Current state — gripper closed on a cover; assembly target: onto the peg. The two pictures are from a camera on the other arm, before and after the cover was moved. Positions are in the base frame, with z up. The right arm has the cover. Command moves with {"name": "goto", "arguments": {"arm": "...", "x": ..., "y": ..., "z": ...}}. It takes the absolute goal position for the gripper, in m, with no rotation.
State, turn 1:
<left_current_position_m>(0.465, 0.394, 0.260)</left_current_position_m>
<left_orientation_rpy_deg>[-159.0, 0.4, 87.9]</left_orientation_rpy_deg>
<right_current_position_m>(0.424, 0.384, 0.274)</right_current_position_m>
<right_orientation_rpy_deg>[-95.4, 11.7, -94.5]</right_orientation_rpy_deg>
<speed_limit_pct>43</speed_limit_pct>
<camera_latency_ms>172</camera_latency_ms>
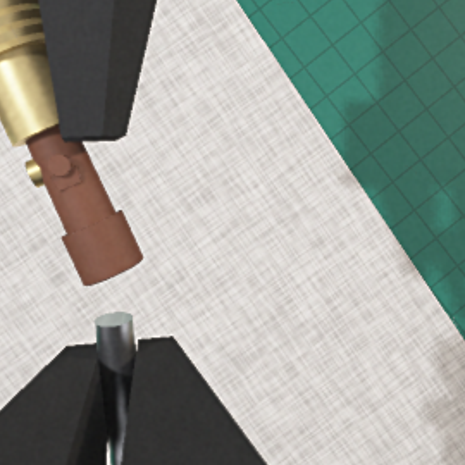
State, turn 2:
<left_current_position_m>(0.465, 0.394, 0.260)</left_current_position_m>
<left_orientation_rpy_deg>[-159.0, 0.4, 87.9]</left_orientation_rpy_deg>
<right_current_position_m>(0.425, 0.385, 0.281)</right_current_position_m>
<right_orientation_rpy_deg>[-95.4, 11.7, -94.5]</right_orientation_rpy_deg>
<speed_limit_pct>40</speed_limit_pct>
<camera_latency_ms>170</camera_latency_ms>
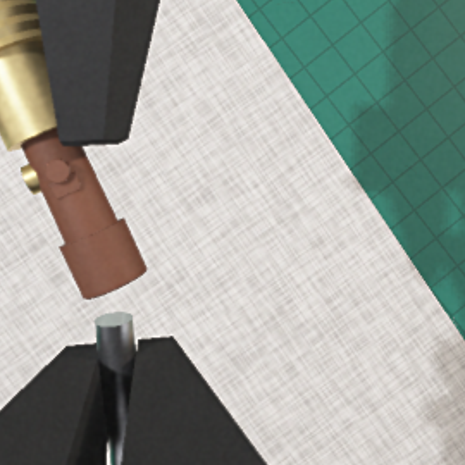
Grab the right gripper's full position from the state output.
(0.425, 0.385, 0.281)

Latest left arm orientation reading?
[-159.0, 0.4, 87.9]

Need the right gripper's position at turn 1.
(0.424, 0.384, 0.274)
